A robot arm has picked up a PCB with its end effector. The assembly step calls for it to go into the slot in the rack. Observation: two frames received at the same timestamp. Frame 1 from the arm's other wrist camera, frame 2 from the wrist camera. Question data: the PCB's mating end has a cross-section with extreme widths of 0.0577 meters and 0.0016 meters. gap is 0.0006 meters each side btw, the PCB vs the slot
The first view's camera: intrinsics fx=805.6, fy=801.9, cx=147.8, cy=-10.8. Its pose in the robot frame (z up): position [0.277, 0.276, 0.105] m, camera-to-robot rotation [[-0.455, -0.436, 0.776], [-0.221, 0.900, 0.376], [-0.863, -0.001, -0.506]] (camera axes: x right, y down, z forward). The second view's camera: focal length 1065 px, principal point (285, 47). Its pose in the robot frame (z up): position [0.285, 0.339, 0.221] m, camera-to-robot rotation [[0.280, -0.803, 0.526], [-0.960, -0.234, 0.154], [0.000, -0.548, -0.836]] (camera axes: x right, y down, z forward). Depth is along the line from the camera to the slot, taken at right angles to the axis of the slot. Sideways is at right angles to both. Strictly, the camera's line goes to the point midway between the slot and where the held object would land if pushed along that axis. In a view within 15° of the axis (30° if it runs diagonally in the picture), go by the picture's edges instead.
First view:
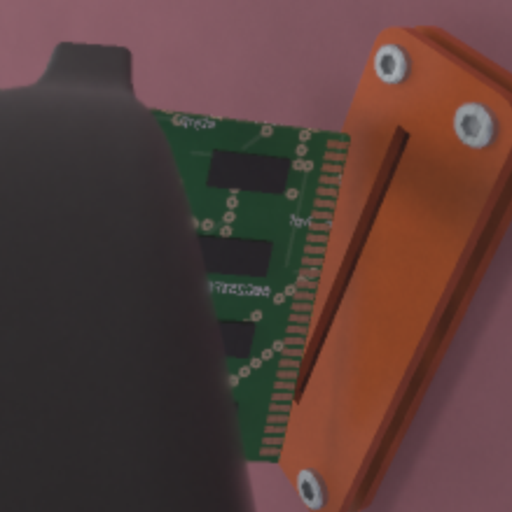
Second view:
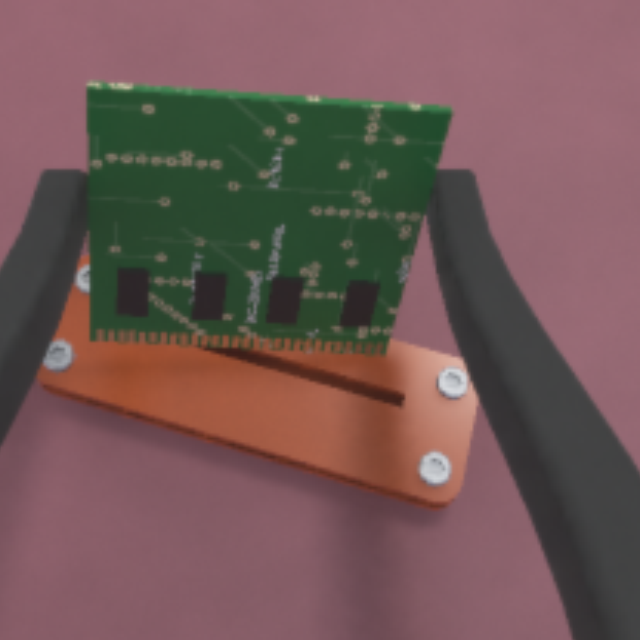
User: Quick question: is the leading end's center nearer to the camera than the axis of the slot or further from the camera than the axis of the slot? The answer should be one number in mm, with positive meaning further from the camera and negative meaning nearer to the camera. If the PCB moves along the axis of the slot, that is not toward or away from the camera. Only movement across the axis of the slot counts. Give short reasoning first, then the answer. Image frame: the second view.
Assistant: The second view: leading end at (239, 345), slot at (259, 358)
The first view: leading end at (313, 300), slot at (344, 275)
Let g be the gap along the axis, d the offset away from the second view's camera, and s the offset to the right in the second view
s ≈ -3.8 mm
In the second view it looks 2.8 mm out along the axis: 0.29 g + 0.96 d + 0.03 s = 2.8
In the first view it looks 6.1 mm out along the axis: 0.75 g + 0.57 d - 0.32 s = 6.1
Solving: g = 5.5 mm, d = 1.4 mm
So: 1.4
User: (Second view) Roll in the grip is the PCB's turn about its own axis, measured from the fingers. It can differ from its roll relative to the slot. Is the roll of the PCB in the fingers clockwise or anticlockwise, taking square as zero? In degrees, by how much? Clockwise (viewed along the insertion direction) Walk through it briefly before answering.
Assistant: Across its leading end, its midline runs from (95, 338) to (380, 352)
Square in the fingers, that would run from (95, 336) to (380, 354)
So it's rolled about 1° anticlockwise
So: Anticlockwise, 1°
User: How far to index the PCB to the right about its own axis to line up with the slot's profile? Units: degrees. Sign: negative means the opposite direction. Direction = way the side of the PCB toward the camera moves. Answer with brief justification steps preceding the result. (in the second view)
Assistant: Across its leading end, its midline runs from (95, 338) to (380, 352)
Matched to the slot, that would run from (105, 305) to (378, 386)
So it's rolled about 16° to the right
So: -16
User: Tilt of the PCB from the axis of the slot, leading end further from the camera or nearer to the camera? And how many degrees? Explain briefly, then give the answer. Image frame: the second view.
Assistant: If it were straight, the PCB would be seen about 18° from end-on
It's seen about 36° from end-on
Its tail end leans 36 - 18 = 18° further from the camera, so its leading end points nearer to the camera
So: Nearer, 18°
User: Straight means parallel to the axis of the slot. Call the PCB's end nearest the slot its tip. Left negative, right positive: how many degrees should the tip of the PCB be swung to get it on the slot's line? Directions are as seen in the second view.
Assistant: 8°
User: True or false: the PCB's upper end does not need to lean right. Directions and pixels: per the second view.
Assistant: true
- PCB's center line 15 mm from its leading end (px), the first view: (228, 294)
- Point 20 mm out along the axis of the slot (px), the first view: (248, 298)
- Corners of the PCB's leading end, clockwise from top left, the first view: (346, 138), (350, 141), (280, 458), (277, 451)
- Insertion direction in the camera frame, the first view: [0.86, 0.00, 0.51]
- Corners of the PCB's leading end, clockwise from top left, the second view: (95, 334), (380, 349), (380, 356), (94, 341)
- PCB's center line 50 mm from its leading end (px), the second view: (263, 166)
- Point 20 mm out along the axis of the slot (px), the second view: (257, 325)
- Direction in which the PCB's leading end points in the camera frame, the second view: [-0.11, 0.77, 0.62]
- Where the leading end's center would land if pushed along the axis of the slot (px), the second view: (240, 354)
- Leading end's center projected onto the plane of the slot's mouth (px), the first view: (337, 294)
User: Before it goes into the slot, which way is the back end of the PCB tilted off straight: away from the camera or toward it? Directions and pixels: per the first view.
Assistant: The back end is tilted 11° away from the camera.
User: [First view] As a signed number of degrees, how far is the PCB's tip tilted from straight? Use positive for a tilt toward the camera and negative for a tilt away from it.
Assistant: +11°
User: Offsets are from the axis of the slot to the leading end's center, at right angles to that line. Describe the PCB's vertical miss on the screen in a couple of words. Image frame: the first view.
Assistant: Too far down
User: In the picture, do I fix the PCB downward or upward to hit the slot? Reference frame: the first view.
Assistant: Fix it upward in the picture.
